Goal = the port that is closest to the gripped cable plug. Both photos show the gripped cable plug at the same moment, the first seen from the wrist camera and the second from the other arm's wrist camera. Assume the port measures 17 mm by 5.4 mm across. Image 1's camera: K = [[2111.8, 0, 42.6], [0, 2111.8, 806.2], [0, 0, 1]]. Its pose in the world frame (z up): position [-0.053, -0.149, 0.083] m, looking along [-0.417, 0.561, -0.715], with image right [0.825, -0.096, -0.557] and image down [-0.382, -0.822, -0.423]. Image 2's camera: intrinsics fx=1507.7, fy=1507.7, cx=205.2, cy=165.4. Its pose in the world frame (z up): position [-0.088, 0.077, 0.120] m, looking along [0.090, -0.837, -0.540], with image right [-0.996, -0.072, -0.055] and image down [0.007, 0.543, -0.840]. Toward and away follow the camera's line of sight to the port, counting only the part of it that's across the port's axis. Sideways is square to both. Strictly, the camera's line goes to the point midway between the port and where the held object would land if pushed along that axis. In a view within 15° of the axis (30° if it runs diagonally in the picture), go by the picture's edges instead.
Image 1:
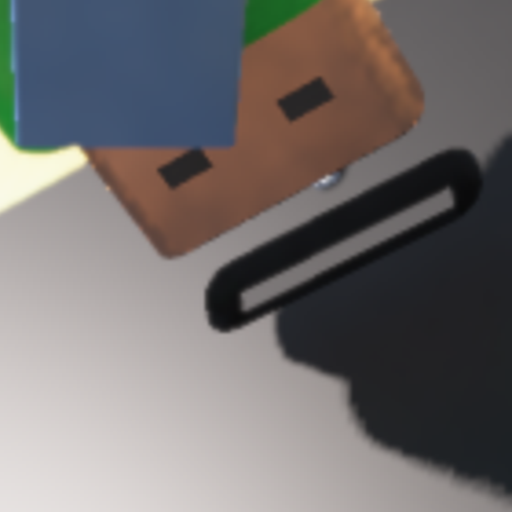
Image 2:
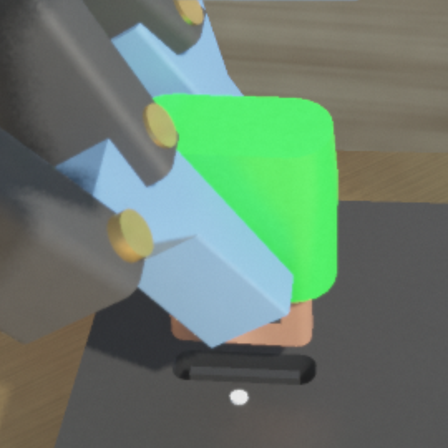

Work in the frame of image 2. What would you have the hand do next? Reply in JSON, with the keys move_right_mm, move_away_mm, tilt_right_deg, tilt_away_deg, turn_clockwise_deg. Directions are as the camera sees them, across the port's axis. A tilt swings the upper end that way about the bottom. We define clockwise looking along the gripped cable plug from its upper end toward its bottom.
{"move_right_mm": 0.0, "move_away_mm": 0.0, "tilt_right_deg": 0, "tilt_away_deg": 9, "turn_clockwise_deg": 0}
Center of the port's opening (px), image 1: (338, 241)
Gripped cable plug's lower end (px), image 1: (288, 175)
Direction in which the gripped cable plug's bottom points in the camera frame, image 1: [0.57, 0.55, 0.61]
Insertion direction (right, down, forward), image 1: [0.56, 0.42, 0.71]
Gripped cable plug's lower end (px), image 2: (242, 329)
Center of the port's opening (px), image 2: (244, 367)
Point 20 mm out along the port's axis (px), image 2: (236, 228)
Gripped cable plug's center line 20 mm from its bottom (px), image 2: (234, 204)
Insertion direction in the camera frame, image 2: [0.05, 0.84, 0.54]
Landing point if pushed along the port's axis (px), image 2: (244, 367)
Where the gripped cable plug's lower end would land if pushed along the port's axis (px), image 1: (338, 241)
